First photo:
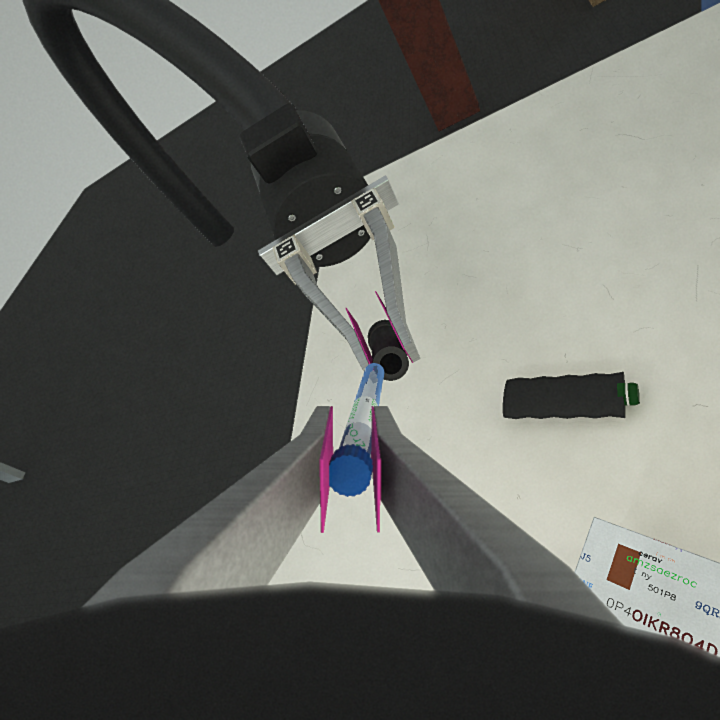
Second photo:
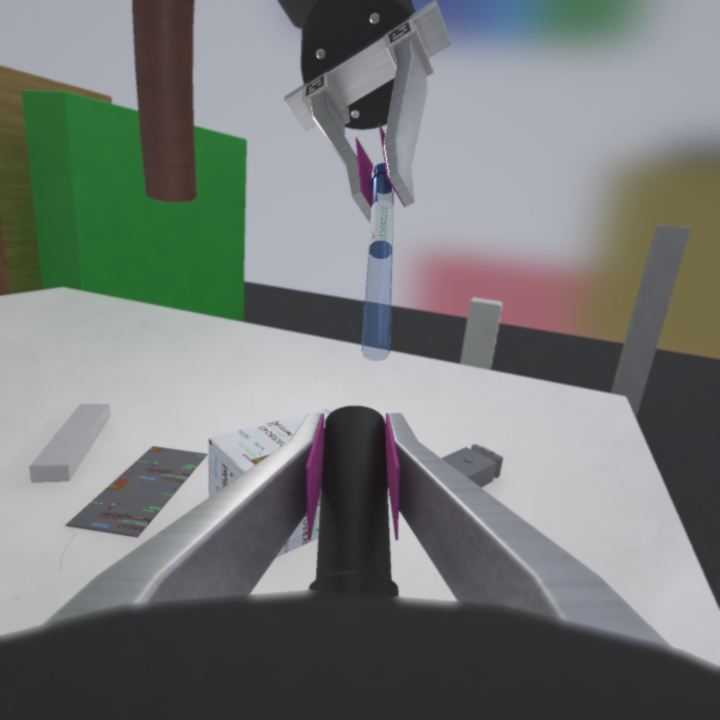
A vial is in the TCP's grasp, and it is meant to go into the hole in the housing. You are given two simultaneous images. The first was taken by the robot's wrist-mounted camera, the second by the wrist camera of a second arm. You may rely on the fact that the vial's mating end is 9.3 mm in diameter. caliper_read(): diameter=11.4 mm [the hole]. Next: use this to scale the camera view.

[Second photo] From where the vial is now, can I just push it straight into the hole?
Not yet. Swing the vial's back end 3° left and 6° to the far side, pivoting on its tip. Shift the vial 6.7 mm left and 7.0 mm to the far side. Then slide it straight in.
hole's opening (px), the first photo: (391,363)
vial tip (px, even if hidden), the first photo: (374,372)
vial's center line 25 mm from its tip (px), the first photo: (370,387)
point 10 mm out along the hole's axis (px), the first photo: (392,369)
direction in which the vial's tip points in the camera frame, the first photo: [0.09, -0.22, 0.97]
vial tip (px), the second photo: (375,353)
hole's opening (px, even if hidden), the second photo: (355,423)
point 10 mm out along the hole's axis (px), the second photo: (355,397)
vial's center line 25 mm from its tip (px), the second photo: (378,298)
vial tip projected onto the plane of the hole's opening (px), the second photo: (377,409)
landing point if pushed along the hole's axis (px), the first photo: (372,358)
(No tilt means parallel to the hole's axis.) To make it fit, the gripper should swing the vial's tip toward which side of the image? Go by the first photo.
Left
